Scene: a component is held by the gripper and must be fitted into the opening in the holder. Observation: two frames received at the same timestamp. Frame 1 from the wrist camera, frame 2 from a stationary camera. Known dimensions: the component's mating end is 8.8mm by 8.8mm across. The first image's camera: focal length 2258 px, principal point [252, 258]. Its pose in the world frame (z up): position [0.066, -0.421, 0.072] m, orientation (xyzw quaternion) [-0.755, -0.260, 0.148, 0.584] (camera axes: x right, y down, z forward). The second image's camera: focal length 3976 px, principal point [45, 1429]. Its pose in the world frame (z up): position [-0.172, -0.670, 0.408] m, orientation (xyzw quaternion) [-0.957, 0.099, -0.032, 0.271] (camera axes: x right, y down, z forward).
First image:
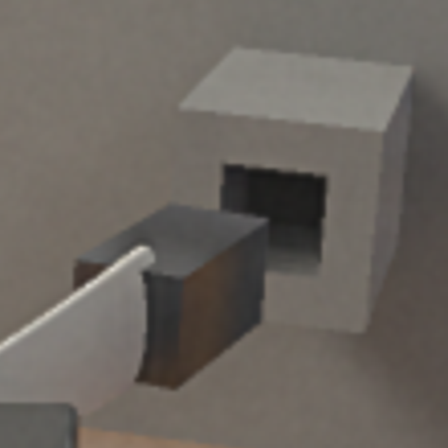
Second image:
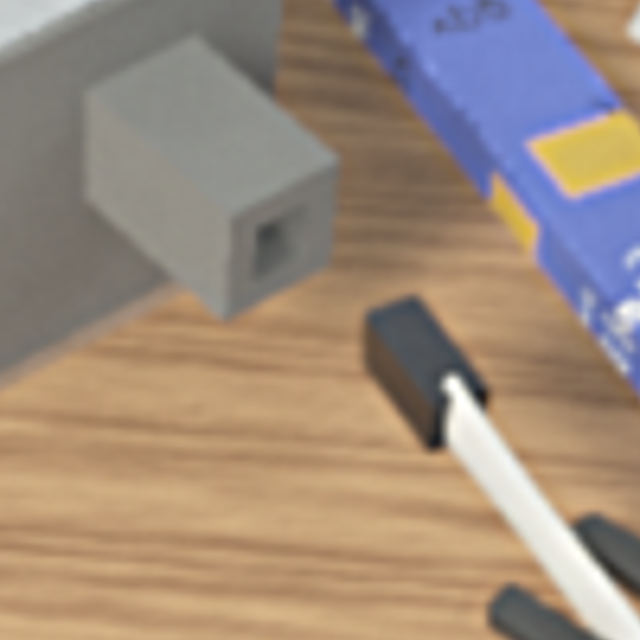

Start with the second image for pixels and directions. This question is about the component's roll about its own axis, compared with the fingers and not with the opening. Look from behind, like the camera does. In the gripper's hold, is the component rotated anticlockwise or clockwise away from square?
It's rotated clockwise by 4 degrees.
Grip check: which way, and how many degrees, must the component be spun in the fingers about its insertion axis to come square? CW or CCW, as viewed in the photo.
CCW 4°
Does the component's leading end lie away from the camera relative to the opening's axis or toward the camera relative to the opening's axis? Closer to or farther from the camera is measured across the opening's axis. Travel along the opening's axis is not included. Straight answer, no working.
Toward
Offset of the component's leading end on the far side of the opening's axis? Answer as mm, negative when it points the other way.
-2.6
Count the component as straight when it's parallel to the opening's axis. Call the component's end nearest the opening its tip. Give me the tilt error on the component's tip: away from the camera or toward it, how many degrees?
Away from the camera, 6°
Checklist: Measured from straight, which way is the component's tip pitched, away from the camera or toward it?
The tip is pitched 6° away from the camera.
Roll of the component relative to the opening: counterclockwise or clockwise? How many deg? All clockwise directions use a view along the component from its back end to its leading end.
1° counterclockwise
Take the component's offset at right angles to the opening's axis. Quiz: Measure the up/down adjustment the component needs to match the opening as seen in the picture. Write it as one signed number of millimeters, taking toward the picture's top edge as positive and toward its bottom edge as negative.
-1.0 mm
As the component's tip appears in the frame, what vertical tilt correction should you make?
Tip tilted down
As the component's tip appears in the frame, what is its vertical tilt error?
Tip tilted up
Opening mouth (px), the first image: [271, 221]
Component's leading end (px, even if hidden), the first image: [223, 257]
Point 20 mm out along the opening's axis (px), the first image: [236, 278]
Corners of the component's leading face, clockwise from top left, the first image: [186, 209], [266, 223], [260, 305], [181, 291]
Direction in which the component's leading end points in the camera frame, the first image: [0.34, -0.24, 0.91]
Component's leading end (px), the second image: [384, 322]
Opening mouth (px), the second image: [281, 241]
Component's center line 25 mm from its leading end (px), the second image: [474, 440]
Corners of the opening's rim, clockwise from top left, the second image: [256, 229], [311, 199], [306, 254], [252, 284]
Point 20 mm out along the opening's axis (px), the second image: [372, 321]
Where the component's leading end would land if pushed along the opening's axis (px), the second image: [278, 229]
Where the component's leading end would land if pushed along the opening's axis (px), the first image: [265, 192]
